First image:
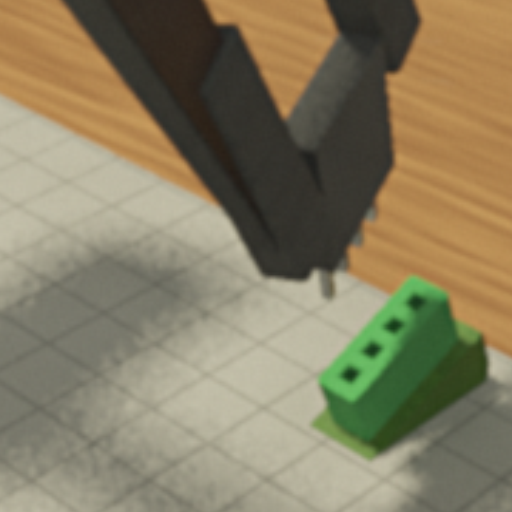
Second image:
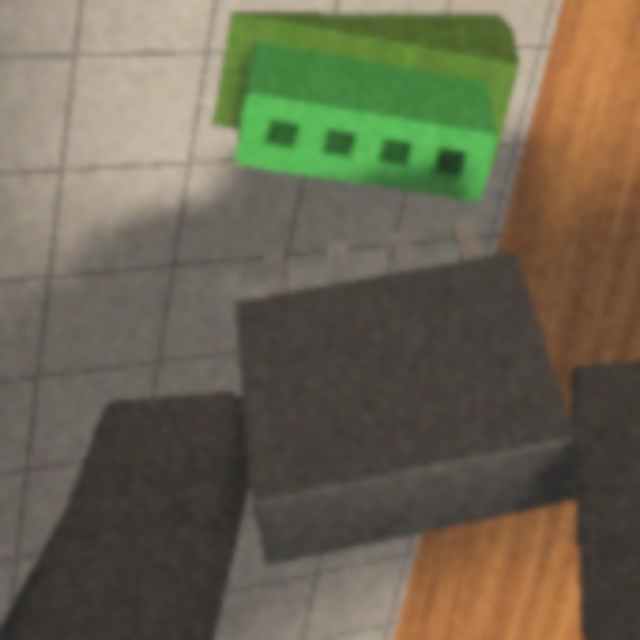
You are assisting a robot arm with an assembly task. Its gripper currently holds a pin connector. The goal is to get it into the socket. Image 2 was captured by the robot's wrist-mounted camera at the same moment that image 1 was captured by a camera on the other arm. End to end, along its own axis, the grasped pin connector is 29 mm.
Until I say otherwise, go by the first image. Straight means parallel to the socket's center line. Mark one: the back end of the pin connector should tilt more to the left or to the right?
left
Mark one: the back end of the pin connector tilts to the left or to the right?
right
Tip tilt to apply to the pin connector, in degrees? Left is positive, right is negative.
-7.0°
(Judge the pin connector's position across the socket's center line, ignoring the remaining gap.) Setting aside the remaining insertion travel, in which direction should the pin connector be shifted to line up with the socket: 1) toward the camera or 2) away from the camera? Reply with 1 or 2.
1
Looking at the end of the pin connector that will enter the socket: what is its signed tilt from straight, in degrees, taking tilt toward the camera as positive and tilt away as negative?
2.6°
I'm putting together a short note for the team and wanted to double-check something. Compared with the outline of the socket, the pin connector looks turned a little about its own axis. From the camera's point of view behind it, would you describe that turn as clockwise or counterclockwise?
Counterclockwise
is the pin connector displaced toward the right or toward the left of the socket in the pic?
toward the left
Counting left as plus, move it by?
-0.9 mm
